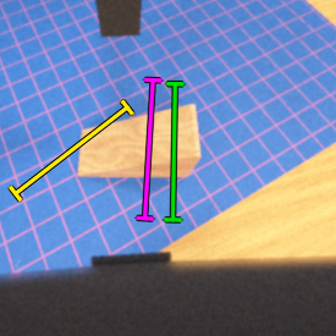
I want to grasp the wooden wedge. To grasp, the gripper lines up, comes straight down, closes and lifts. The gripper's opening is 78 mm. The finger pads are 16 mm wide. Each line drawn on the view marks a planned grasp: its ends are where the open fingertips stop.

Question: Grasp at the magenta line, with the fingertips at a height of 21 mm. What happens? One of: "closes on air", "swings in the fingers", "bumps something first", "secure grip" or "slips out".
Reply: secure grip
